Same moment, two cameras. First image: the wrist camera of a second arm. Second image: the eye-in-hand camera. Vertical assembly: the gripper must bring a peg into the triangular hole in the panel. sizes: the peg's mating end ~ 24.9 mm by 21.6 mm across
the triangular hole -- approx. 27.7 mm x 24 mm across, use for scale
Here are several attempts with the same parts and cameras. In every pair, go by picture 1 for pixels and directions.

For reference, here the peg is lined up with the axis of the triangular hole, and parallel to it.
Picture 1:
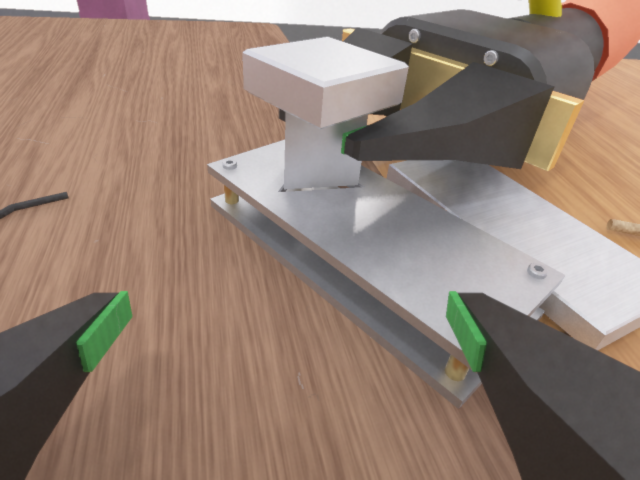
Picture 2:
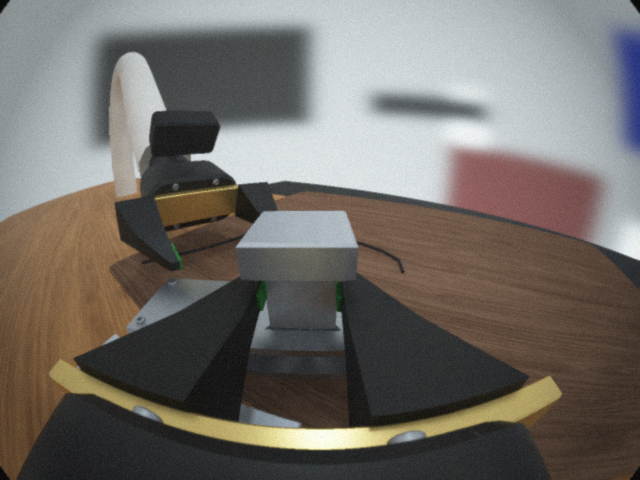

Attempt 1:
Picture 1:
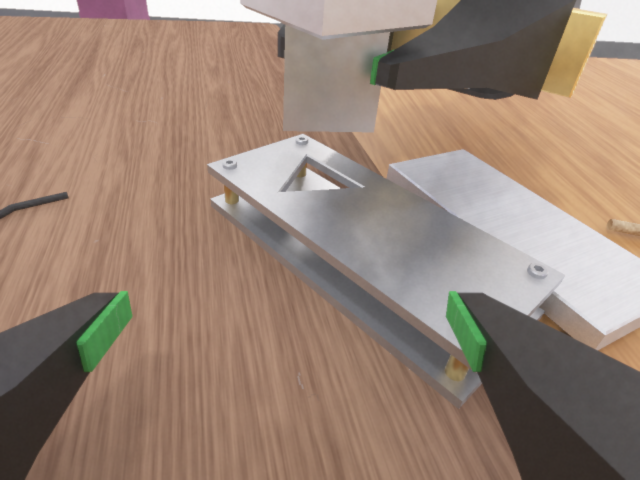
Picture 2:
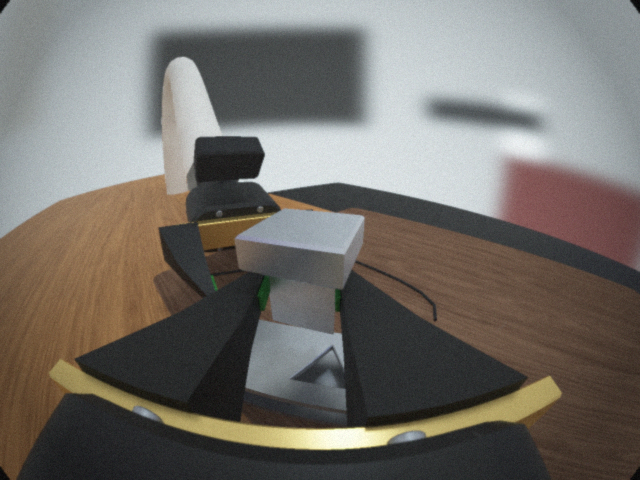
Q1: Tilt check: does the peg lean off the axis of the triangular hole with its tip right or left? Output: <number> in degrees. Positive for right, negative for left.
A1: 0
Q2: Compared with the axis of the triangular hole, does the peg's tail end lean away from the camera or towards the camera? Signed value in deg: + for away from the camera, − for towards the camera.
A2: 0
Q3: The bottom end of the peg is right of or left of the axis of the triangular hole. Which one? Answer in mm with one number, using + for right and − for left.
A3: +1
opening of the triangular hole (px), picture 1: [316, 176]

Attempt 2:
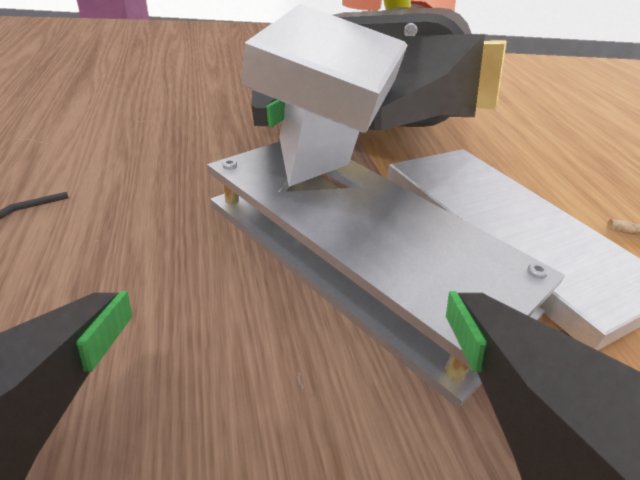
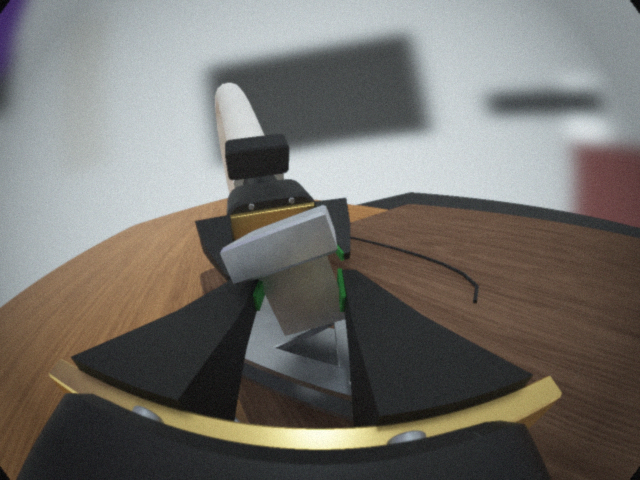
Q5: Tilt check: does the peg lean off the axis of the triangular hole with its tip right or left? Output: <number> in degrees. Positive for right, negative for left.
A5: -8
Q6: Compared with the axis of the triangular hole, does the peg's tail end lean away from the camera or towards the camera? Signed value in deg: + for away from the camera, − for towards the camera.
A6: -9
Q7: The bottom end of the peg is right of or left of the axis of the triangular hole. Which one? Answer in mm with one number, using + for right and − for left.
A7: -4
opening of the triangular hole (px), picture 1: [316, 176]

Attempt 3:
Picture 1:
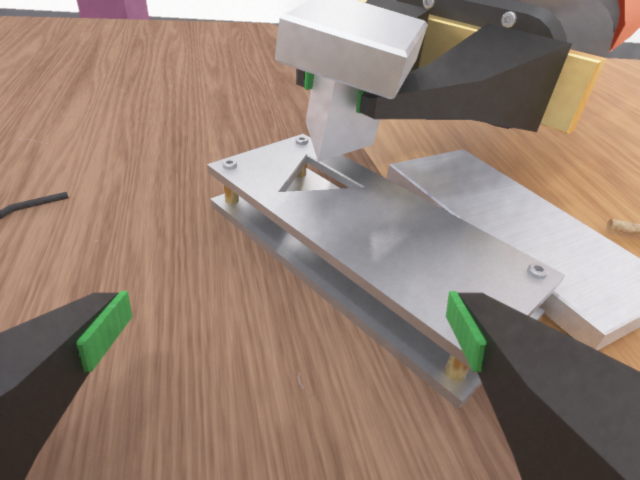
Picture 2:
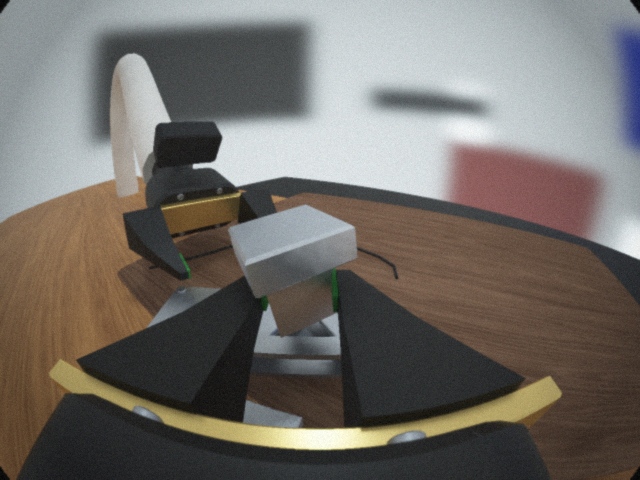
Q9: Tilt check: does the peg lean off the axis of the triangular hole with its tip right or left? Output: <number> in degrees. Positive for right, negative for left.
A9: -6
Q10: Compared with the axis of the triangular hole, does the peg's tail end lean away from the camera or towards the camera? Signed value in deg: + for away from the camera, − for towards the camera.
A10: -5
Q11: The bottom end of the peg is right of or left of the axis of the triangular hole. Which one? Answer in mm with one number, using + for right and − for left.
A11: +4
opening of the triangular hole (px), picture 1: [316, 176]

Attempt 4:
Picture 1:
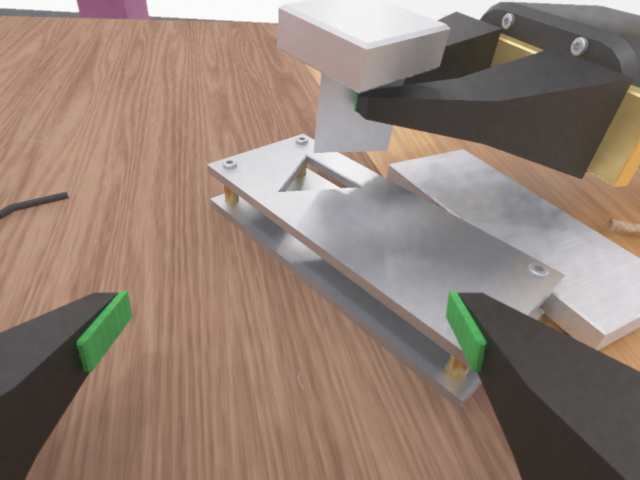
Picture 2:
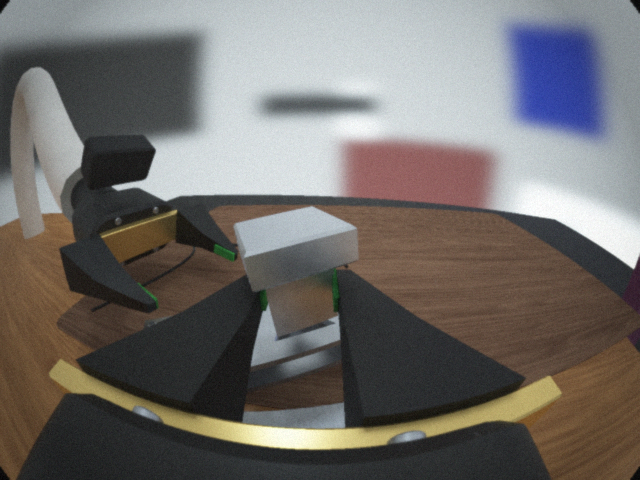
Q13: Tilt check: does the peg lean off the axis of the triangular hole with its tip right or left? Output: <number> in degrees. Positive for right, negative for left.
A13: -2
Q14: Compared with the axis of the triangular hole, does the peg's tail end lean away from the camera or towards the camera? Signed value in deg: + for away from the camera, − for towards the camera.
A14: -5
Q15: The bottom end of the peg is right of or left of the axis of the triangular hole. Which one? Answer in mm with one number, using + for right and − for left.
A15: +8
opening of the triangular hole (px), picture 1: [316, 176]
